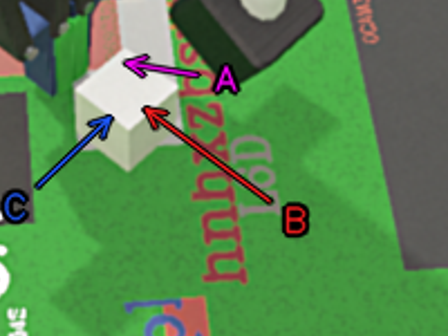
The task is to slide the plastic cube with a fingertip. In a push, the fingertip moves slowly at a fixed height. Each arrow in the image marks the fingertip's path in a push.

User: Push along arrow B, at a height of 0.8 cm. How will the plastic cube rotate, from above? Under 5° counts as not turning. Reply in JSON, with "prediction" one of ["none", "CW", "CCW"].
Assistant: {"prediction": "CCW"}
